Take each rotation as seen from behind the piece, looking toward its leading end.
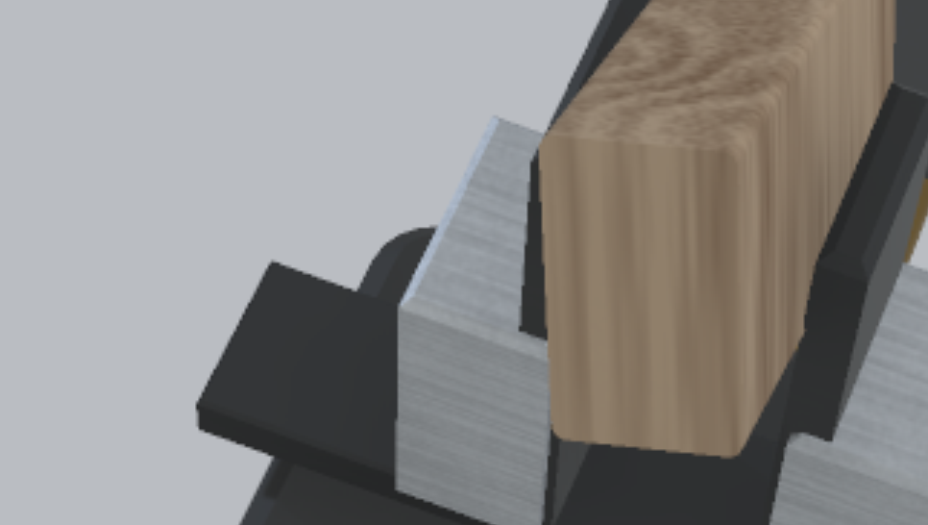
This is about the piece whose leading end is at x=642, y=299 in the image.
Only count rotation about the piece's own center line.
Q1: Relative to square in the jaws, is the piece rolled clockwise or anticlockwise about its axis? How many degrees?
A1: clockwise, 15 deg

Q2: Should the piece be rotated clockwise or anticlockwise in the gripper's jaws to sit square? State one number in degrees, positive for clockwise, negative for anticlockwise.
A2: -15

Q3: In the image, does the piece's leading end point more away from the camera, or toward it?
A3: toward
